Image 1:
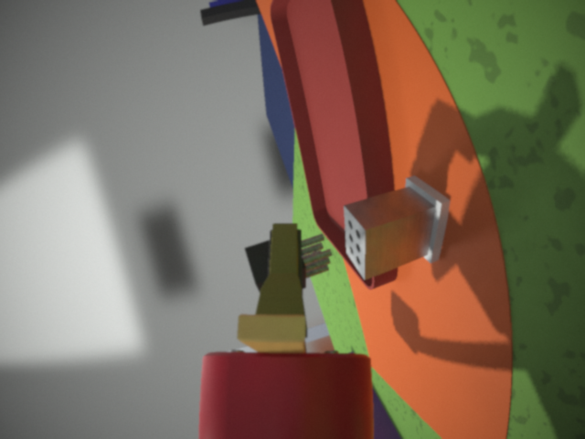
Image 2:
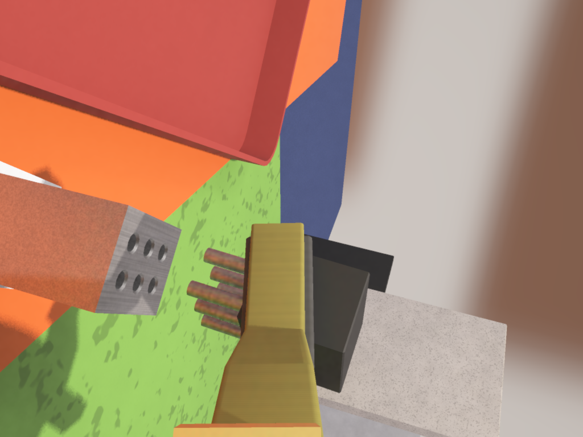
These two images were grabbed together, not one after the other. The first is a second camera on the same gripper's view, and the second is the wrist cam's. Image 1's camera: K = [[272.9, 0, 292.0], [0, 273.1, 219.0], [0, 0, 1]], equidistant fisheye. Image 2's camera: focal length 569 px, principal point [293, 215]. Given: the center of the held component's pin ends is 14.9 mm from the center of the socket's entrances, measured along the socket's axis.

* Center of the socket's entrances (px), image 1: [354, 243]
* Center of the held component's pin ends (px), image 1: [325, 252]
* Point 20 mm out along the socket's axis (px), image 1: [314, 255]
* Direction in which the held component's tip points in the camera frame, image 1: [0.94, -0.30, 0.15]
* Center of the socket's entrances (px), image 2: [143, 266]
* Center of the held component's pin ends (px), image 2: [205, 288]
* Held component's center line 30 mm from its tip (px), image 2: [337, 330]
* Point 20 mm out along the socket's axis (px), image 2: [227, 288]
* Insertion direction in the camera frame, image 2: [-0.95, -0.23, 0.20]
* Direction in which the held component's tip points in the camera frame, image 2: [-0.94, -0.26, 0.22]
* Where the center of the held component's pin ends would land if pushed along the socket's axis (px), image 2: [143, 271]
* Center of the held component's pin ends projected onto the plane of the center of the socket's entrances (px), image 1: [355, 243]
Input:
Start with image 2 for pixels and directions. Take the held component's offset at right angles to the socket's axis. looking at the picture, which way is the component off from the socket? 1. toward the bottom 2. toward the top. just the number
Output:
1
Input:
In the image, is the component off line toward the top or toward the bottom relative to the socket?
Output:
Toward the bottom
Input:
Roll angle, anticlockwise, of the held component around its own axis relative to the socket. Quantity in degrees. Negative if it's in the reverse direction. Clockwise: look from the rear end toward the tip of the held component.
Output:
-23
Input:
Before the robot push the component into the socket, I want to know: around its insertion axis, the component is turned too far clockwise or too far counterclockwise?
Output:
Too far clockwise
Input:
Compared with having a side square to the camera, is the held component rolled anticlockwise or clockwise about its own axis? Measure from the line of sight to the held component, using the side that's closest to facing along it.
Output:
Clockwise
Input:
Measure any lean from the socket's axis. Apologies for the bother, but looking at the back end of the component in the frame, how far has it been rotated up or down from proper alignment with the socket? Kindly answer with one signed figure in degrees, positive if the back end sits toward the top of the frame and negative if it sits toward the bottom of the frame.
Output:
-2°
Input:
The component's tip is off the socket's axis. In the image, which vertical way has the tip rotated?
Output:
Up
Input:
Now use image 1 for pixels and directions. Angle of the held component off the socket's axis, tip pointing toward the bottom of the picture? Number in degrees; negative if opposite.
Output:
-2
